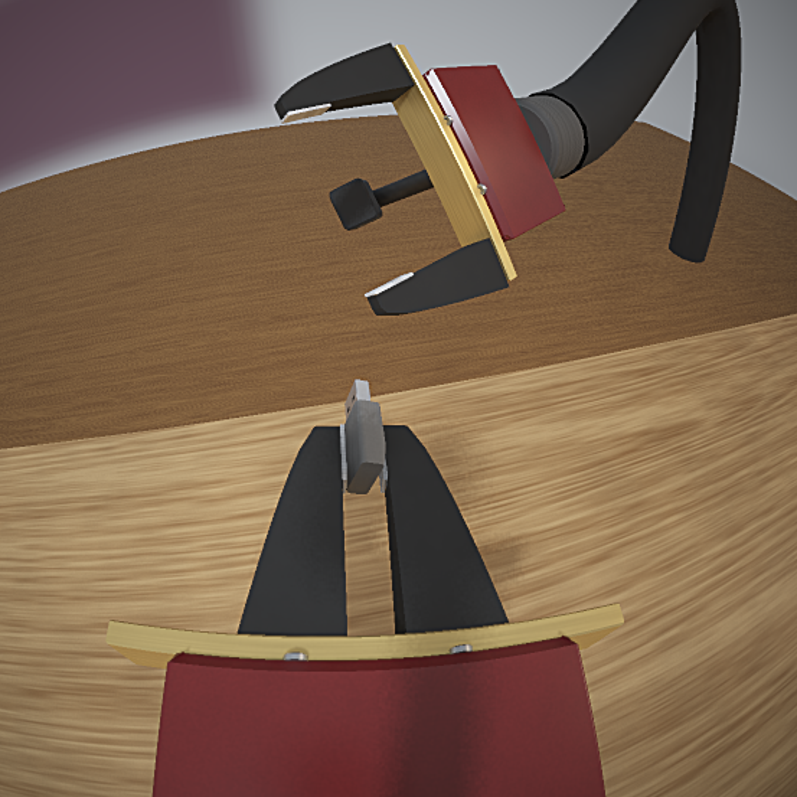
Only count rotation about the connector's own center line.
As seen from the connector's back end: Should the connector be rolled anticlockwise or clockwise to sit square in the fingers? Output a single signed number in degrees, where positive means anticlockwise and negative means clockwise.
15

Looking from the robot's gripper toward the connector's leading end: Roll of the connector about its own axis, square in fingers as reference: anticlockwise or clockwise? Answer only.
clockwise
